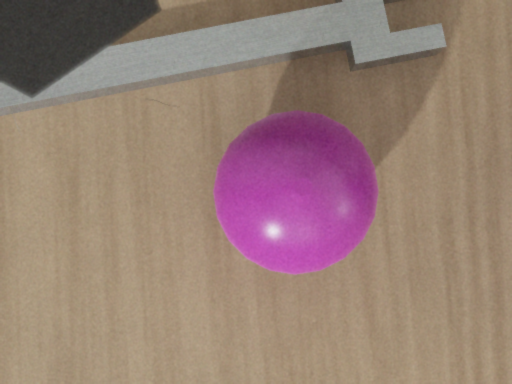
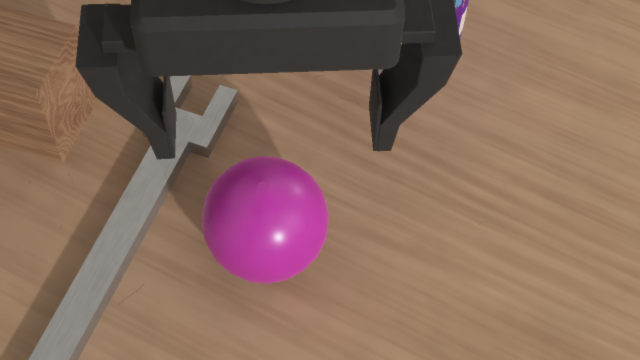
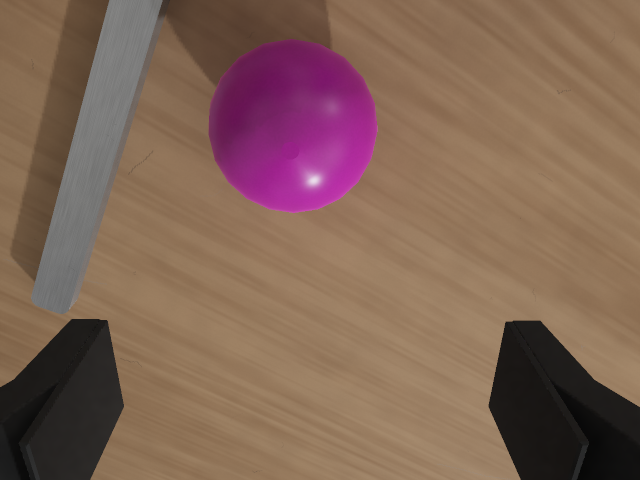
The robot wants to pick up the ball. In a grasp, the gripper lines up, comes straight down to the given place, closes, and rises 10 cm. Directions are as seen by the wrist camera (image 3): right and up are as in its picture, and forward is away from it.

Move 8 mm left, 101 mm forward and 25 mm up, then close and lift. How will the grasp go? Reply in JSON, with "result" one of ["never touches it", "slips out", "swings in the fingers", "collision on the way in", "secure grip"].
{"result": "never touches it"}

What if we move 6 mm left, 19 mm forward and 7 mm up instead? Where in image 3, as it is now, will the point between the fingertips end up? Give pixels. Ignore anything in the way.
[286, 314]

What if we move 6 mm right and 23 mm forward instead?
[335, 341]

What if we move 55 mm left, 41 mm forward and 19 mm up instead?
[120, 263]

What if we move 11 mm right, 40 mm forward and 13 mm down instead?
[351, 376]
